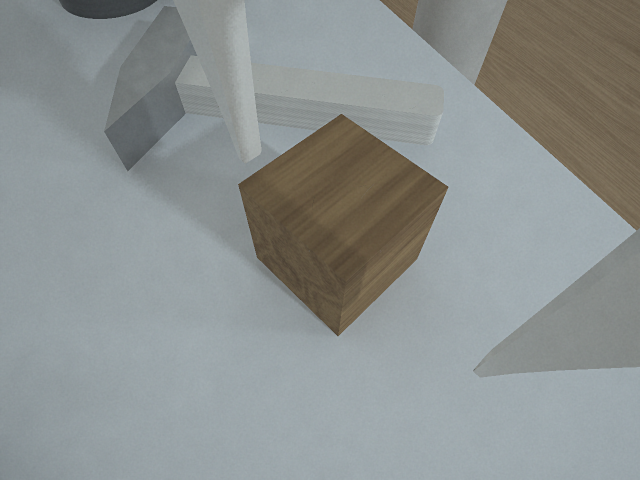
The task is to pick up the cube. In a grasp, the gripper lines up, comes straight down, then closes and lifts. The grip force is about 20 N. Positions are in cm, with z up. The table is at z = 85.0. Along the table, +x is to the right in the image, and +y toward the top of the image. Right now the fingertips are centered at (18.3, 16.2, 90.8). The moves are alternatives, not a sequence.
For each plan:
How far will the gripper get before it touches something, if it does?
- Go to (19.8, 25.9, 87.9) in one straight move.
All the way
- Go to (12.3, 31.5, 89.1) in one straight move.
About 5.1 cm
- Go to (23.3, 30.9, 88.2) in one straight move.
All the way
